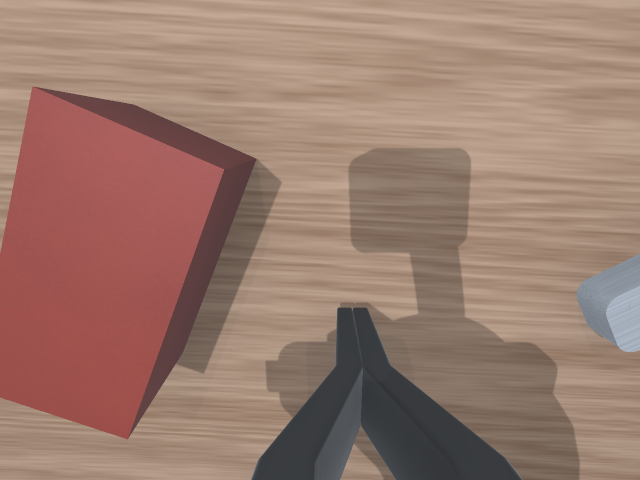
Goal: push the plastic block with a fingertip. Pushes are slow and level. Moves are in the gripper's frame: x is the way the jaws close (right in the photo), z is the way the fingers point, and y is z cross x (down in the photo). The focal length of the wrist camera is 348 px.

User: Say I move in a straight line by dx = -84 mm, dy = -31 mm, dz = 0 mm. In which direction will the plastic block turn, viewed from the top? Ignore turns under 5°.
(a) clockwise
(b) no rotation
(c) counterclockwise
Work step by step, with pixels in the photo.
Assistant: The push goes from (351, 333) to (81, 243).
In the photo, it goes mostly left.
The center of mass is at (131, 261). Projected to the push's height, it's at (152, 247).
The push's line passes below the center of mass.
Pushing left, below the center of mass, turns it clockwise.
Answer: a
